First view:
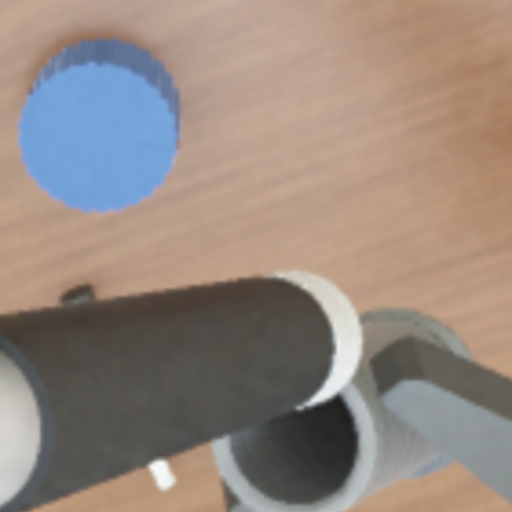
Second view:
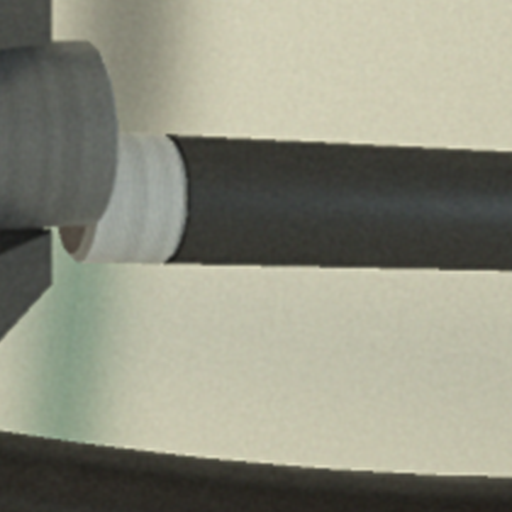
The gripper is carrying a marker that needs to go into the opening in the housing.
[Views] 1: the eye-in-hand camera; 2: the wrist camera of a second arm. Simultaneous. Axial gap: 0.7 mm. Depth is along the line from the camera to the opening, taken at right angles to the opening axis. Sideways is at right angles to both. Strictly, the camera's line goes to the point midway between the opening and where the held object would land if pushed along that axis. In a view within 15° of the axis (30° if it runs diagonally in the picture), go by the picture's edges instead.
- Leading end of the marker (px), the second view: [71, 195]
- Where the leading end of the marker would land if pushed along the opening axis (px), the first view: [299, 336]
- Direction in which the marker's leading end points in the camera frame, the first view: [0.48, 0.02, 0.88]
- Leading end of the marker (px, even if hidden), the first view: [297, 337]
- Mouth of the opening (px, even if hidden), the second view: [89, 131]
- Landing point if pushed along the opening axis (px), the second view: [66, 195]
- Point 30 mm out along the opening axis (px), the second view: [316, 123]
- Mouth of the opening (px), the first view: [289, 438]
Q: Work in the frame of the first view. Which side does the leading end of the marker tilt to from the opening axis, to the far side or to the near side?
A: Far side
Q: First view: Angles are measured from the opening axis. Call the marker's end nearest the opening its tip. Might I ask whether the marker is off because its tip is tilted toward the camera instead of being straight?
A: No
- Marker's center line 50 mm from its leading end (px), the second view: [422, 207]
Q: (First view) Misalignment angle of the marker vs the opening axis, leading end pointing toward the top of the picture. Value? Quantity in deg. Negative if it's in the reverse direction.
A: 0
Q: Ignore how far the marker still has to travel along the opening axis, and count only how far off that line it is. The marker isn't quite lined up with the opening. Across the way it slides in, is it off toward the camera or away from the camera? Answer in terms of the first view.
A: toward
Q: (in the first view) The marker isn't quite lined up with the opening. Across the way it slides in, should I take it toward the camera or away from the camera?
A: away
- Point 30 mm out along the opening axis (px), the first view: [192, 478]
